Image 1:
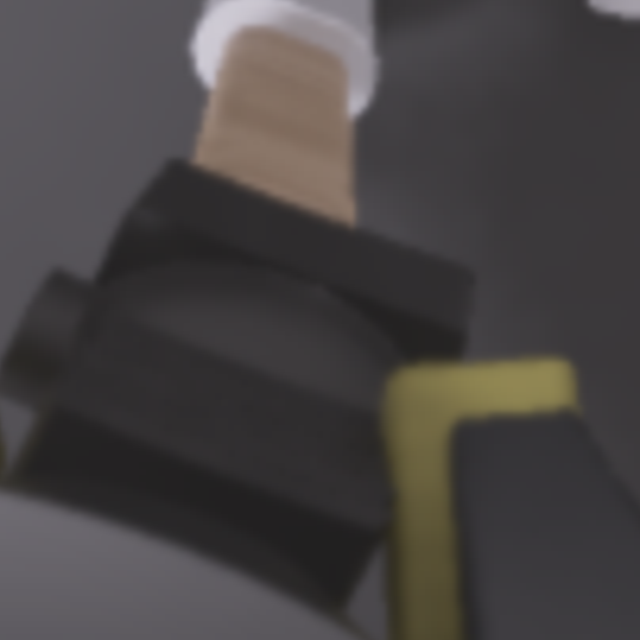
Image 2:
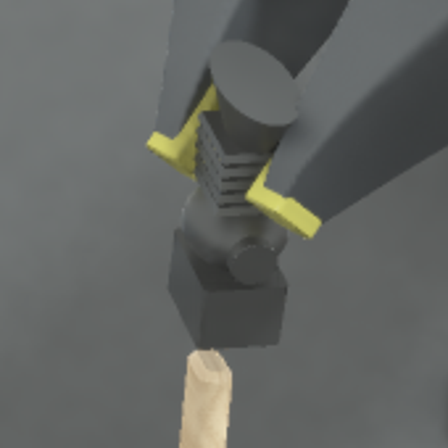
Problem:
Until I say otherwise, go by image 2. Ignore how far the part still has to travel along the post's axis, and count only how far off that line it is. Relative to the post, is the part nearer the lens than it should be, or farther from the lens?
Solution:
Farther
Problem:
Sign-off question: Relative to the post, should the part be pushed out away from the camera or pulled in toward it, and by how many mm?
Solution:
In toward the camera, 2.3 mm
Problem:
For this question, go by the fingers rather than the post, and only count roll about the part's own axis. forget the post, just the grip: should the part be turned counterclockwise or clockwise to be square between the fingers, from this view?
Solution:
counterclockwise
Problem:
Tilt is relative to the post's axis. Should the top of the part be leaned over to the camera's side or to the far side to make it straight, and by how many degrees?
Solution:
To the far side, 6 degrees.
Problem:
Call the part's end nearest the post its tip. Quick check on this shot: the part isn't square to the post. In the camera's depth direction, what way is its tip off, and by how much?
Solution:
Away from the camera, 6°
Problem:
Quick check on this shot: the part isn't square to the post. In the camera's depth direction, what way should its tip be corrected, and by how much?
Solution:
Toward the camera, 6°
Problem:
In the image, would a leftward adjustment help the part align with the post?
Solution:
Yes
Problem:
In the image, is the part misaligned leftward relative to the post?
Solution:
No
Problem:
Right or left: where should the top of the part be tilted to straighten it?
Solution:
left
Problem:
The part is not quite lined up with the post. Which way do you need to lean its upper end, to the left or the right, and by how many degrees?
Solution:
To the left, 2°
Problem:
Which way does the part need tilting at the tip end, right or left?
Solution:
Right
